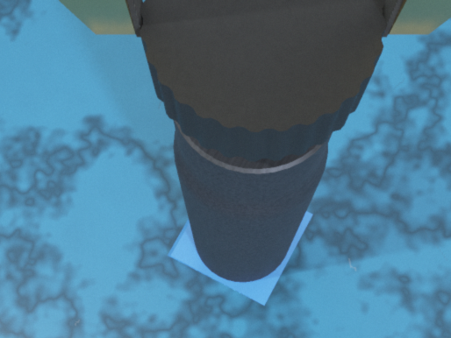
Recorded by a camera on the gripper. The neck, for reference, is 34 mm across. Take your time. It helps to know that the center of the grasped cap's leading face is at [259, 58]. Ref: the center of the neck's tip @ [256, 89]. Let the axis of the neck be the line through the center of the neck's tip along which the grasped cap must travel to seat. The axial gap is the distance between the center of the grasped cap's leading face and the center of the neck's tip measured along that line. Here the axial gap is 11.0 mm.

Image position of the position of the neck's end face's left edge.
[173, 82]

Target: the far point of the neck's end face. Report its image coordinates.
[263, 15]

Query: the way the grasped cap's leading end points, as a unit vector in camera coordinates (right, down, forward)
[0.01, 0.19, 0.98]

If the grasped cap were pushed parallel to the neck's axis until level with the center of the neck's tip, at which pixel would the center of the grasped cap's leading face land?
[256, 89]

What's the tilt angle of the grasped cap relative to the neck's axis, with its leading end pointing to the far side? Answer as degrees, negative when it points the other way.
0

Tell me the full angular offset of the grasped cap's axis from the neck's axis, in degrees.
0
